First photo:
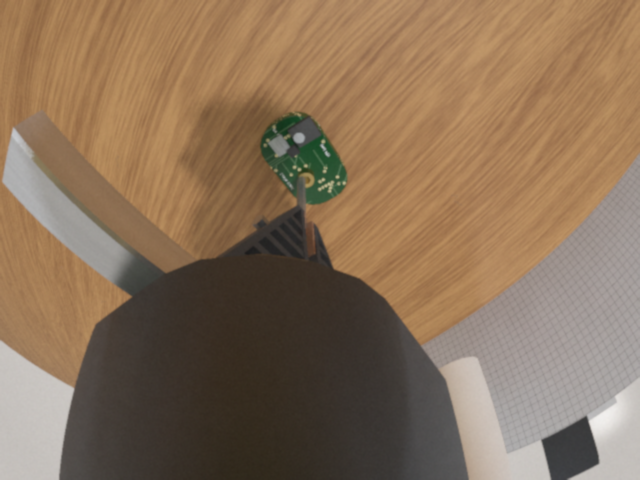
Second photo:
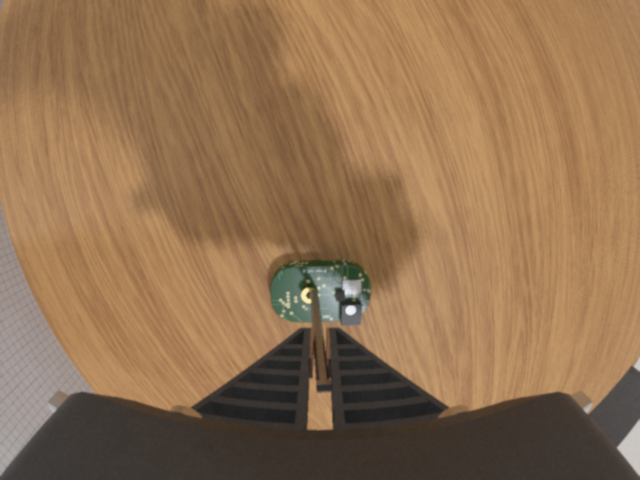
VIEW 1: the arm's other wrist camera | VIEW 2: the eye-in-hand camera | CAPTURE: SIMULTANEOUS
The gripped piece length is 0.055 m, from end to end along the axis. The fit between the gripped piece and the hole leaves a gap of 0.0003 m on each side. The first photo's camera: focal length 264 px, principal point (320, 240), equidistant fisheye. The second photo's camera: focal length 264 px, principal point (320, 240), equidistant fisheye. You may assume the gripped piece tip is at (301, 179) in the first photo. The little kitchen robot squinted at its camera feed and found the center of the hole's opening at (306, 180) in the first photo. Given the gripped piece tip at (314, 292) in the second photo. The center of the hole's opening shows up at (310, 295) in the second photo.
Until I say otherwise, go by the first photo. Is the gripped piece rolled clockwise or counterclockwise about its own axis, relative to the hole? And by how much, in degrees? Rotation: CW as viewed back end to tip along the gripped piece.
Unclear from this view: probably between 12 deg clockwise and 18 deg counterclockwise. A closer look or another angle would help.

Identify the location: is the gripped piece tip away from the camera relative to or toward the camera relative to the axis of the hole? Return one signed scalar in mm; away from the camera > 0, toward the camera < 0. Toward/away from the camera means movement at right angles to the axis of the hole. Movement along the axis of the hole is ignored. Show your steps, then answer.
The first photo: tip at (301, 179), hole at (306, 180)
The second photo: tip at (314, 292), hole at (310, 295)
Let g be the gap along the axis, d the offset away from the first photo's camera, and s the offset to the right in the first photo
s ≈ -2.1 mm
In the first photo it looks -0.5 mm out along the axis: 0.46 g + 0.89 d + 0.02 s = -0.5
In the second photo it looks -1.2 mm out along the axis: 0.44 g - 0.52 d + 0.73 s = -1.2
Solving: g = 0.1 mm, d = -0.6 mm
So: -0.6
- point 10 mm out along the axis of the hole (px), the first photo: (306, 191)
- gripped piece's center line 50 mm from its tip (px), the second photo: (322, 376)
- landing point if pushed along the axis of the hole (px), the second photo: (314, 292)
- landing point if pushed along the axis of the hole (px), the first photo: (301, 179)

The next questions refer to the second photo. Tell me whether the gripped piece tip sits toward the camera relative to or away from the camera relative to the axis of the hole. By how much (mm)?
toward, 1.3 mm
